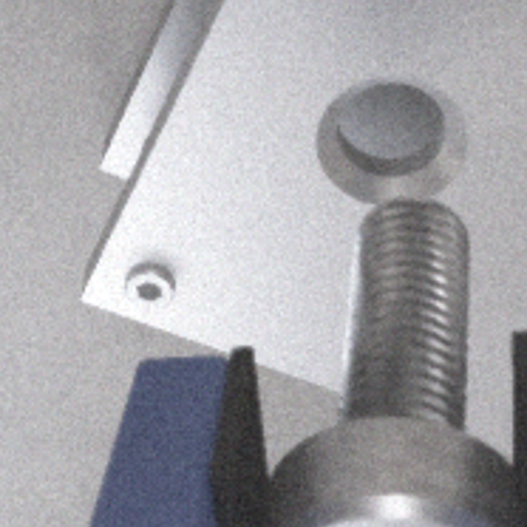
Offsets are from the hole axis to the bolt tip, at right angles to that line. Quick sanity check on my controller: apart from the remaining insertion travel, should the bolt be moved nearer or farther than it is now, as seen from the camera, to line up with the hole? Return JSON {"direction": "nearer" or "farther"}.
{"direction": "farther"}
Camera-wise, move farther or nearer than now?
Farther
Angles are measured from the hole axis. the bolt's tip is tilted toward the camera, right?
no
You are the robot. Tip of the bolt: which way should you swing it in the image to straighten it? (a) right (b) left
b
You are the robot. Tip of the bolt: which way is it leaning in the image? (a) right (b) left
a
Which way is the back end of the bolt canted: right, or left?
It's canted left.
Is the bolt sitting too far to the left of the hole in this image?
No
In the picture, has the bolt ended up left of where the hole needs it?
No
